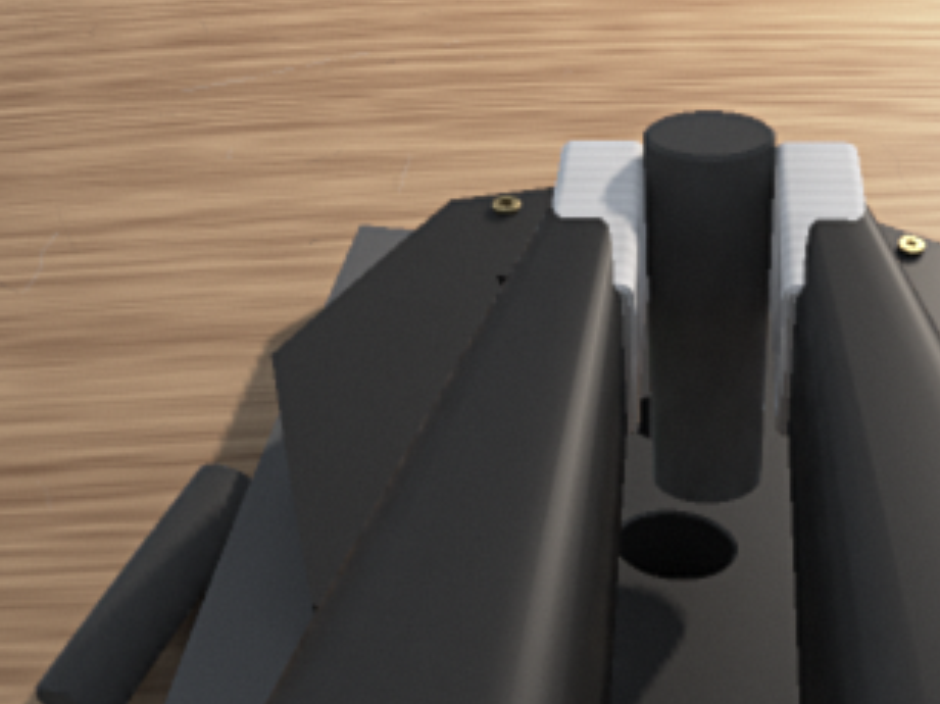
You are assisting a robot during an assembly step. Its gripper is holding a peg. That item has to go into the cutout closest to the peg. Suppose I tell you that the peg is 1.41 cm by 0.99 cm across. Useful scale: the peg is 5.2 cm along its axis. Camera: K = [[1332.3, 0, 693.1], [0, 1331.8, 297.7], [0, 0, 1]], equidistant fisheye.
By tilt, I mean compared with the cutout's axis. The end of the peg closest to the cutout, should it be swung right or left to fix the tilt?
It should be swung left.

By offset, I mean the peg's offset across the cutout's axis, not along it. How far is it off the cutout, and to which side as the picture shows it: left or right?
3.1 mm to the right

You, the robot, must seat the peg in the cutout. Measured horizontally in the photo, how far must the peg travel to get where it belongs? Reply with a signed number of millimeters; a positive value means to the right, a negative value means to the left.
-3.1 mm

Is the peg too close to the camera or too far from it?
Too far

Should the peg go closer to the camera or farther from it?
Closer

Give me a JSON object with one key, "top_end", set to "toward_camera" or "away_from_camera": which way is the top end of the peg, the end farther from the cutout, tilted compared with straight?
{"top_end": "toward_camera"}
